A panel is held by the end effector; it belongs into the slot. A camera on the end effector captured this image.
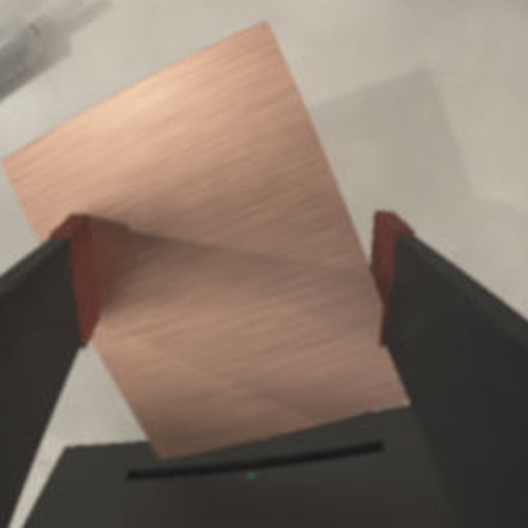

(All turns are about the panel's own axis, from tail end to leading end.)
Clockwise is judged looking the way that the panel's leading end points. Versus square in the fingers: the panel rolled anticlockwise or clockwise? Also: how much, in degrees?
13 deg clockwise
